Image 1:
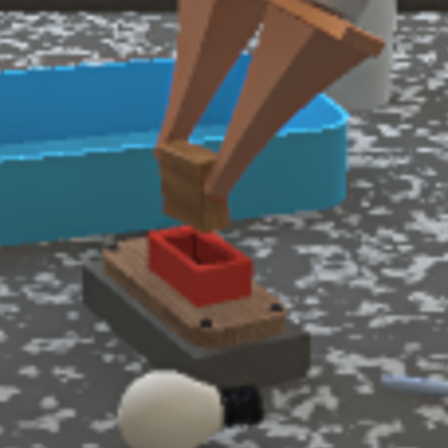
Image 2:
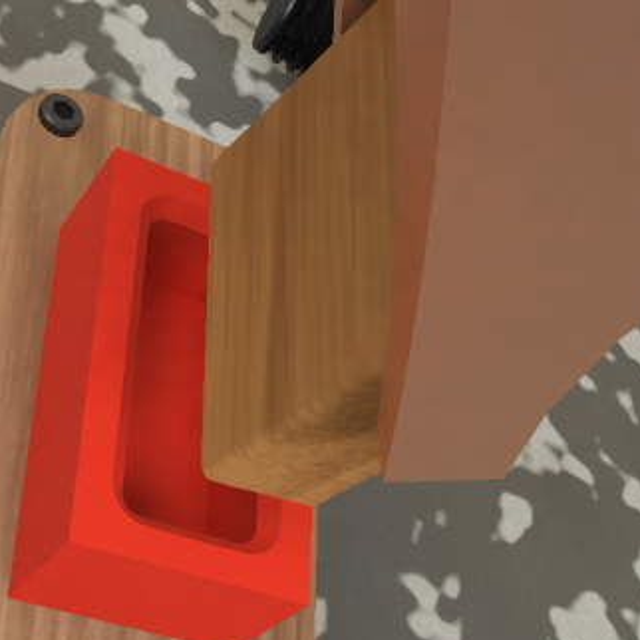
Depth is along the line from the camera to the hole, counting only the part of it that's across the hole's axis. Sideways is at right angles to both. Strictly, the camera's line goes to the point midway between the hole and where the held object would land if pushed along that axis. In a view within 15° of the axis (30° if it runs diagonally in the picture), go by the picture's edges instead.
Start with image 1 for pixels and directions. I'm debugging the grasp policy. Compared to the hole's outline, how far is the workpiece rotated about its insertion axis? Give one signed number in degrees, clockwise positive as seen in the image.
-4°
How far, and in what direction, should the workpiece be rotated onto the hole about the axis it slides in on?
4 degrees clockwise
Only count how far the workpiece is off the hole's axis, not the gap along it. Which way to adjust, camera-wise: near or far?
Near.
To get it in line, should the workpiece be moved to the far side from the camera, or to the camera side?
To the camera side, 1 mm.
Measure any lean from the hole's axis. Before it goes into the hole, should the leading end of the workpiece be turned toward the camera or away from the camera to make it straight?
away
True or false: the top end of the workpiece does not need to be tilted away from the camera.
True
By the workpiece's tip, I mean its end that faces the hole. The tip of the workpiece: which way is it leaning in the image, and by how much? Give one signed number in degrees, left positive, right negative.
-5°
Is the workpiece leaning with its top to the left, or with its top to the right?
Top to the left
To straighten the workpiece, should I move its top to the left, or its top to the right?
Top to the right
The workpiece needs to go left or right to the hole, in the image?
Right
